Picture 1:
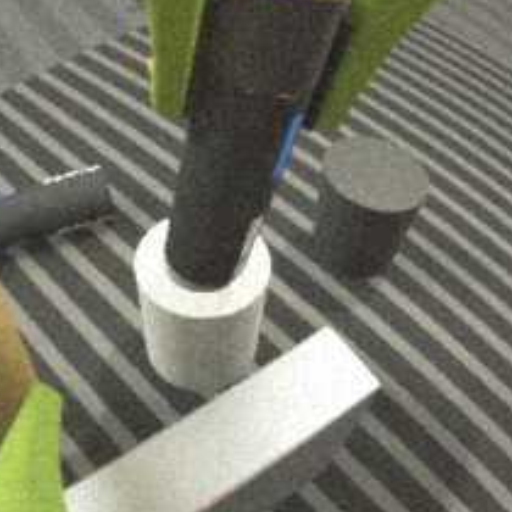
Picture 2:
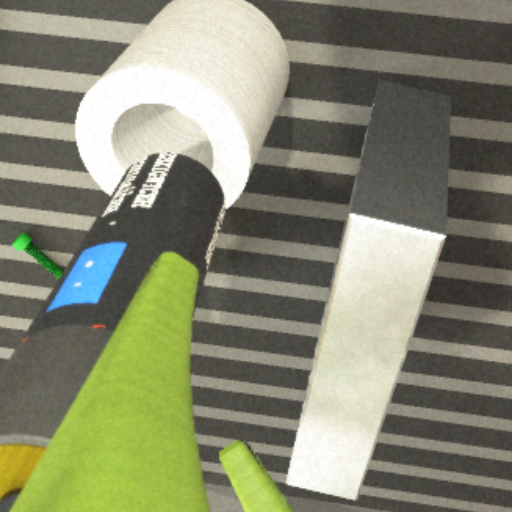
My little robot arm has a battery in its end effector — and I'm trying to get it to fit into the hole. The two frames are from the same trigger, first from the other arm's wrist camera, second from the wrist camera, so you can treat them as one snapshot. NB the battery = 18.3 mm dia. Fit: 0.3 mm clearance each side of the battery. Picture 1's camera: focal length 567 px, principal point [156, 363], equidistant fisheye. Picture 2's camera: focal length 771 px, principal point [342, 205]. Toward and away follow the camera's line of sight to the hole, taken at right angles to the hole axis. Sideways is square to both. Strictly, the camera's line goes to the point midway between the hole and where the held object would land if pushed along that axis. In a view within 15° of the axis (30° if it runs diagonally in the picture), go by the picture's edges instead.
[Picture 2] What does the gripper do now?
Tilt the battery's tail end 10.0° farther from the camera, pivoting on its tip. Shift the battery 5.9 mm left and 1.0 mm closer to the camera. Then guide it straight in.
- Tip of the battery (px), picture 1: [205, 253]
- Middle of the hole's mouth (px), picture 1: [202, 260]
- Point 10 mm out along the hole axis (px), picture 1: [202, 232]
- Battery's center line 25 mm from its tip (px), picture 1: [230, 168]
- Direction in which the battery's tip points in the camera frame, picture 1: [-0.12, 0.47, 0.87]
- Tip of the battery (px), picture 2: [172, 201]
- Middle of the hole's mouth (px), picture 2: [162, 150]
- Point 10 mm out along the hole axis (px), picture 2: [143, 180]
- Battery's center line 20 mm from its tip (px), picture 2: [144, 262]
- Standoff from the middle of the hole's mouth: 9.8 mm
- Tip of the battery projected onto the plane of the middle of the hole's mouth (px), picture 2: [189, 170]
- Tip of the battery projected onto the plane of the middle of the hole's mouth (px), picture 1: [204, 280]
